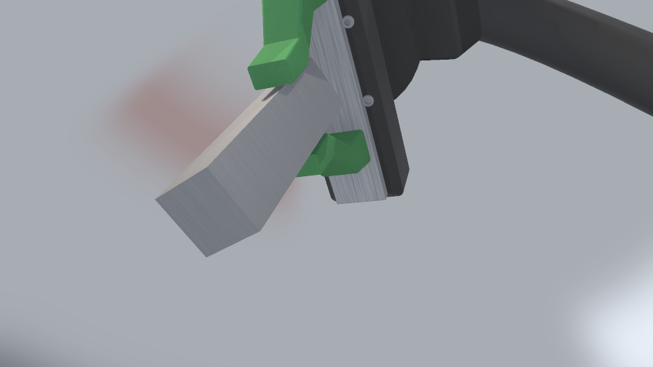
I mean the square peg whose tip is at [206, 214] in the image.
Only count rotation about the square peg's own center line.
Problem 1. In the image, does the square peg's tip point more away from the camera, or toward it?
Toward
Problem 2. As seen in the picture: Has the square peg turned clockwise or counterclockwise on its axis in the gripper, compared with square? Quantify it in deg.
21.1 degrees counterclockwise
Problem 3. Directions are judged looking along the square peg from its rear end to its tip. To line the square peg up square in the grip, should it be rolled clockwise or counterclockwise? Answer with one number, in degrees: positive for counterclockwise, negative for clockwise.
21.1
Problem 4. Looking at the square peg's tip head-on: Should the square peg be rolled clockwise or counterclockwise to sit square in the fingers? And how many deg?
21.1 degrees clockwise
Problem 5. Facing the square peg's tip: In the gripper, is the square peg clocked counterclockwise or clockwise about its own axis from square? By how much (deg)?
21.1 degrees counterclockwise
